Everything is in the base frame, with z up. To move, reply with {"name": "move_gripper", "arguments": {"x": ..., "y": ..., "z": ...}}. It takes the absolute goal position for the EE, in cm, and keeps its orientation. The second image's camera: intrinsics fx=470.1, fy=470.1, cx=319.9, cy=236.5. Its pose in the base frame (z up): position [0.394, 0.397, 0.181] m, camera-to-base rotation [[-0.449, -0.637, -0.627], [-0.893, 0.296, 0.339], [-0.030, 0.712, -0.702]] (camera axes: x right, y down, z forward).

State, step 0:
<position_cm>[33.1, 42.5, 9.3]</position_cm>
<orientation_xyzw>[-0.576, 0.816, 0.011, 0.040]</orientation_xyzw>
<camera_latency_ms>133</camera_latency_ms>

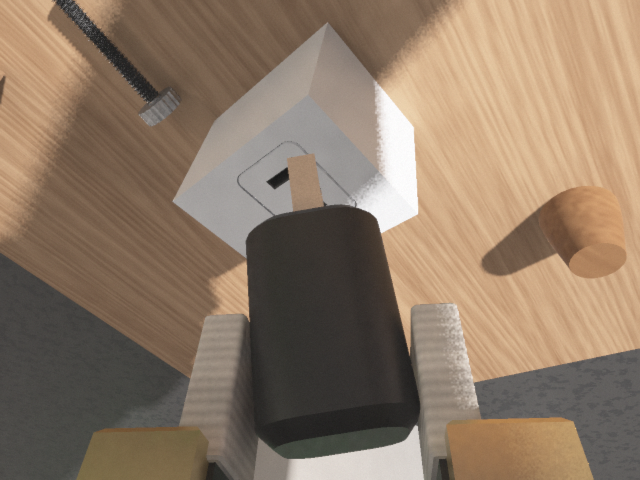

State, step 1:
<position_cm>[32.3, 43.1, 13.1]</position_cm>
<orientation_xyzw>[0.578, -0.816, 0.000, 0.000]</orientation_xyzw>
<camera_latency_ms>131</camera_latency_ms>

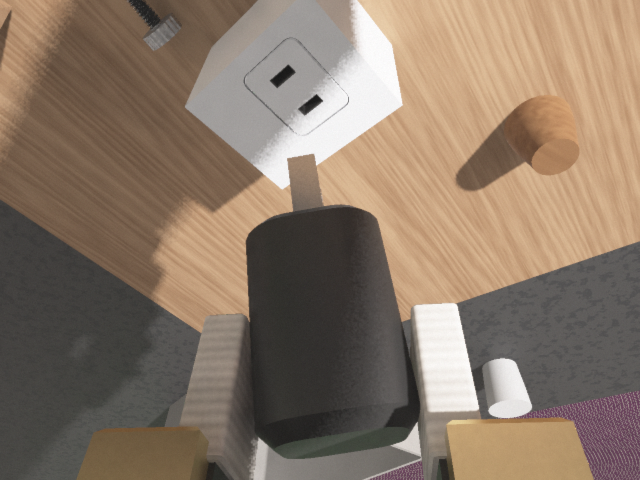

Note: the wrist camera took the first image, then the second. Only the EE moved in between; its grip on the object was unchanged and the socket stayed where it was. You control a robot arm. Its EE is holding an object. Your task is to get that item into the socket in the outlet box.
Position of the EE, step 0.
[33.1, 42.5, 9.3]

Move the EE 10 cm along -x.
{"name": "move_gripper", "arguments": {"x": 22.3, "y": 43.1, "z": 13.1}}
